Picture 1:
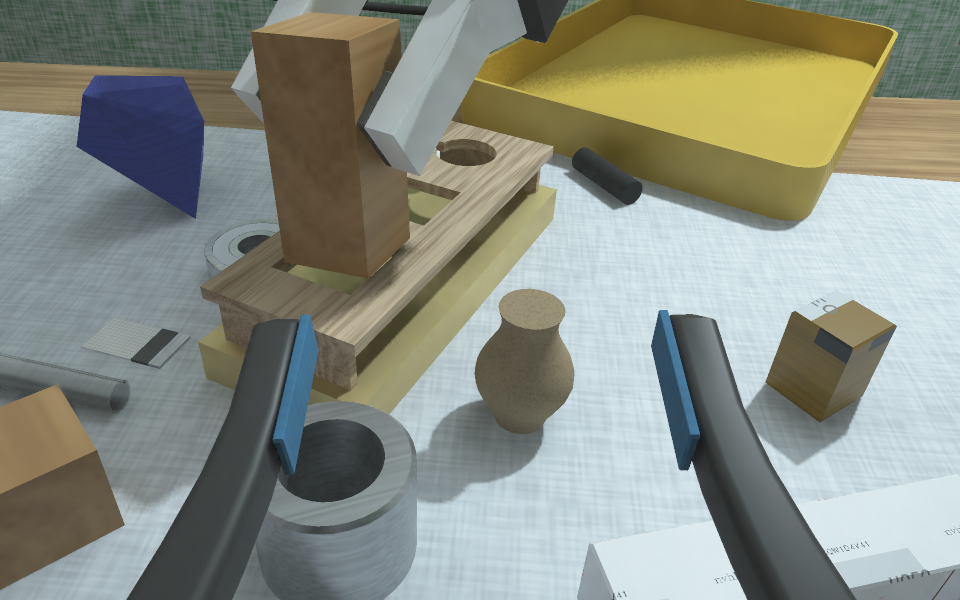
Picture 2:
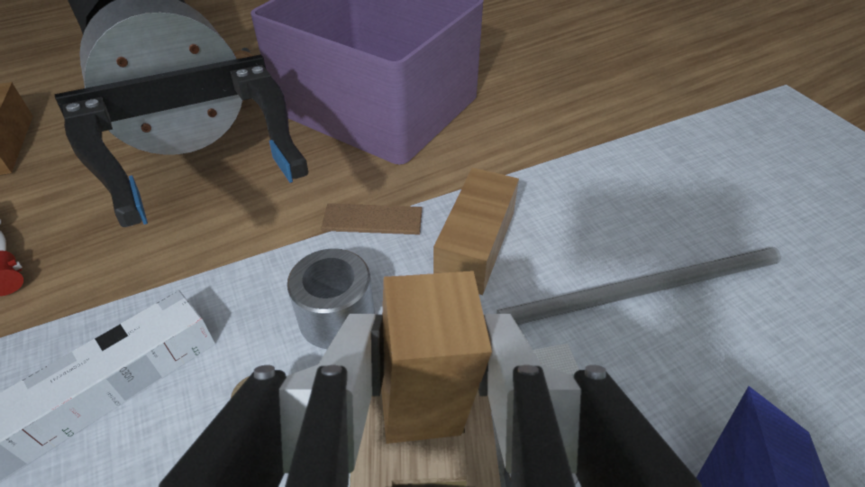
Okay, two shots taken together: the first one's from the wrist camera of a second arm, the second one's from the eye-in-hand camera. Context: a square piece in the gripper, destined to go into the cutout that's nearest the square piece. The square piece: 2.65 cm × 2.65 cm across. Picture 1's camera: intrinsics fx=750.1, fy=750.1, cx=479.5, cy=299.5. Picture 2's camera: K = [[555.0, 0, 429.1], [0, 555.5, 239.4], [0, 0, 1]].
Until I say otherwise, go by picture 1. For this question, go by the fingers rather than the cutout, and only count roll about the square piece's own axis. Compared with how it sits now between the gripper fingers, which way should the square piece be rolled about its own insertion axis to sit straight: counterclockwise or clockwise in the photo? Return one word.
clockwise

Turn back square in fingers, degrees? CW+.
+8°

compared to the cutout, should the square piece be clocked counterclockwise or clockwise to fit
clockwise

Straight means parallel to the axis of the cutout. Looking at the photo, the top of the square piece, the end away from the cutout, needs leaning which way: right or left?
right

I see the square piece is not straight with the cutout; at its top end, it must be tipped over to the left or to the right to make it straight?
It must be tipped to the right.

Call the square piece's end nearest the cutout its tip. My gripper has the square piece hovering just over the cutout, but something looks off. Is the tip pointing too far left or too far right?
Too far right.

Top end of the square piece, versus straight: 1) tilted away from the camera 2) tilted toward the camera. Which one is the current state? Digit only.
1

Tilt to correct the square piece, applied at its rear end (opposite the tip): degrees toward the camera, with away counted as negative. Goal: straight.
6°

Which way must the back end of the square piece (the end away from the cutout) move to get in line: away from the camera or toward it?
Toward it

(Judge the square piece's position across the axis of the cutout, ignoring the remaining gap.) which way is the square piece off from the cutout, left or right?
right

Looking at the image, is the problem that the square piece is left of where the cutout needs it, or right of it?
It's right of it.

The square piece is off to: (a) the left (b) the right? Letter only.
b
